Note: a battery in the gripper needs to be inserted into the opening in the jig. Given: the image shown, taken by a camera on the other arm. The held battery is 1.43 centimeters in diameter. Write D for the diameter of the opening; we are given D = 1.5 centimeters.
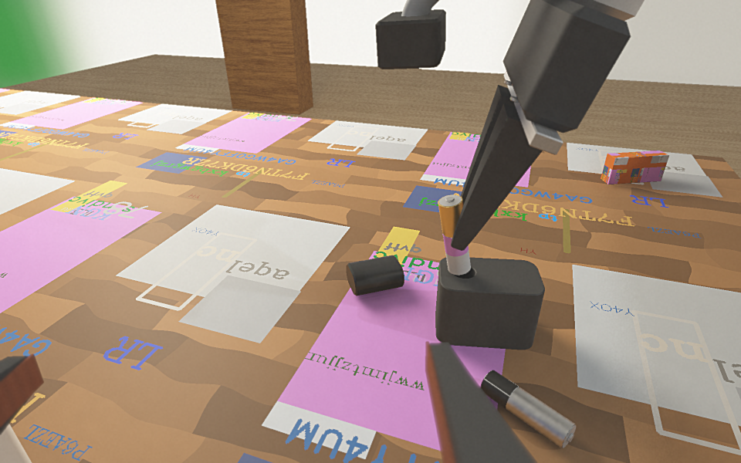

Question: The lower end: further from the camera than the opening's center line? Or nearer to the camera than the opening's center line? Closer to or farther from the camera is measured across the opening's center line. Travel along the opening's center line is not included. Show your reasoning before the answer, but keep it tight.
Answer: Lower end at (459, 268), opening at (463, 271)
Gap along the axis ≈ 3.5 mm
Pushed straight in, it lands at (458, 272)
Its miss has a component of 2.2 px nearer to the camera
Scale that way ≈ 0.88 px/mm
Offset = 2.2 / 0.88 = 2.5 mm
Answer: Nearer

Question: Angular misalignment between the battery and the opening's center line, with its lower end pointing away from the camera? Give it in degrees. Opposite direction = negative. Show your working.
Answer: If it were straight, the battery would be seen about 56° from end-on
It's seen about 52° from end-on
Its top leans 56 - 52 = 4° nearer to the camera, so its lower end points further from the camera
Answer: 4
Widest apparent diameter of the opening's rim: 24 px
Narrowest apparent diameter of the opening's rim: 13 px
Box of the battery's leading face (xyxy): [448, 261, 470, 275]
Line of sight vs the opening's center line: 56 degrees
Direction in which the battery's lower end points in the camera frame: [0.21, 0.83, 0.52]
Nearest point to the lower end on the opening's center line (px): (464, 266)
